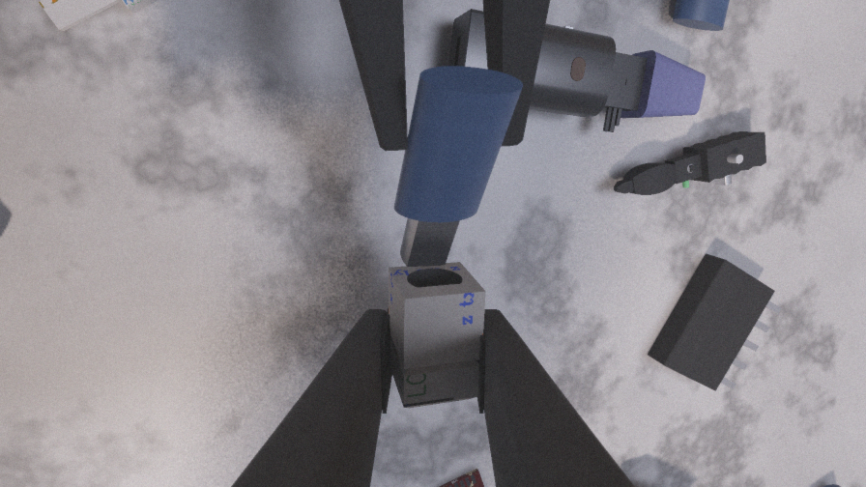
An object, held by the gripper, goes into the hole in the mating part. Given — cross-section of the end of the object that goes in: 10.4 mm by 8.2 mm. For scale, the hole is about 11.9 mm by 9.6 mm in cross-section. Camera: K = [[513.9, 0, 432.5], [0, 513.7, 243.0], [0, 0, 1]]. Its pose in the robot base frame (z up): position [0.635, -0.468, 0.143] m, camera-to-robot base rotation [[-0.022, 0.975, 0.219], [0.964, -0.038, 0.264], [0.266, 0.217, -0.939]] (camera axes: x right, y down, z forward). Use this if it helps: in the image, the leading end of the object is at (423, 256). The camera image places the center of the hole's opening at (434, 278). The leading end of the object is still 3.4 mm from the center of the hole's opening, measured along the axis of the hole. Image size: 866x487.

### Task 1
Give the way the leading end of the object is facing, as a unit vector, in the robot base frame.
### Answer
[0.81, -0.02, -0.59]
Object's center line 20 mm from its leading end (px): (442, 188)

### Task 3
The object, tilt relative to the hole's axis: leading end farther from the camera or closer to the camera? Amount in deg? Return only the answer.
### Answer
28.1° farther

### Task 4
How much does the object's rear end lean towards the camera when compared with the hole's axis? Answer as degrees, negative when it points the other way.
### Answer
28.1

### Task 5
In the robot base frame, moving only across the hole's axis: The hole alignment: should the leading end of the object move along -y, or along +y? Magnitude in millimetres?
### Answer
1.3 mm +y
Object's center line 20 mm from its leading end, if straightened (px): (424, 165)

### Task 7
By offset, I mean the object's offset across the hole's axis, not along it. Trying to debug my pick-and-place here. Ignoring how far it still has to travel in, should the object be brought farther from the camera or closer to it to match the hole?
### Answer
Closer

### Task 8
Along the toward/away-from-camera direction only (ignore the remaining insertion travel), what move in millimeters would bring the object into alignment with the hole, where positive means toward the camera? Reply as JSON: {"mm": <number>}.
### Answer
{"mm": 4.6}
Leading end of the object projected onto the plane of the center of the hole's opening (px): (422, 270)

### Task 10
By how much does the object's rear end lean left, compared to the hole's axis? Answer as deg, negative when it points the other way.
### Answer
-10.1

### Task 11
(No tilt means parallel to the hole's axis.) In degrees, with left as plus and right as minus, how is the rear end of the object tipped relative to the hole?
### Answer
-10.1°

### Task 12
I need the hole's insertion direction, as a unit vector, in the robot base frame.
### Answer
[0.99, 0.03, -0.11]
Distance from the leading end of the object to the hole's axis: 5.3 mm
